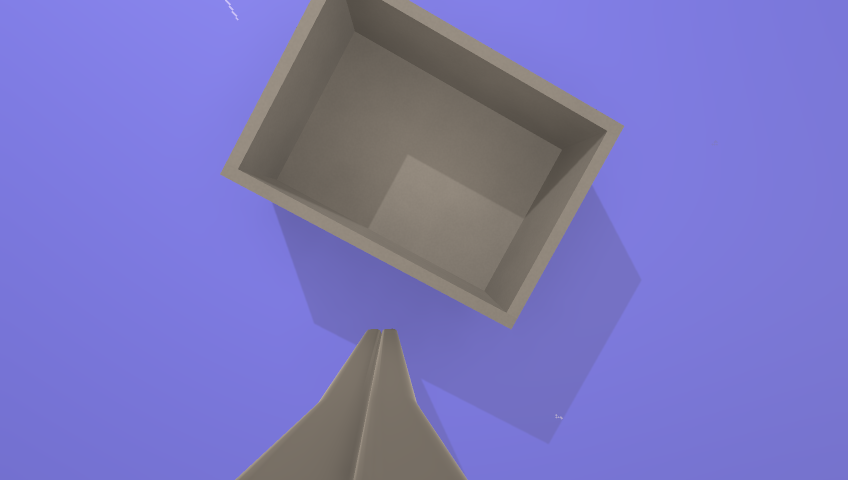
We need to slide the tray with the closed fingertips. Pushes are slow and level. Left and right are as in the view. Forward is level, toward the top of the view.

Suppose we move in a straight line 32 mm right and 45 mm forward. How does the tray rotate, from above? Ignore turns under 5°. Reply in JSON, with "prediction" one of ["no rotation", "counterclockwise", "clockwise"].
{"prediction": "counterclockwise"}

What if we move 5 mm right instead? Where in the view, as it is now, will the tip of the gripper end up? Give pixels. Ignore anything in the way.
[396, 346]
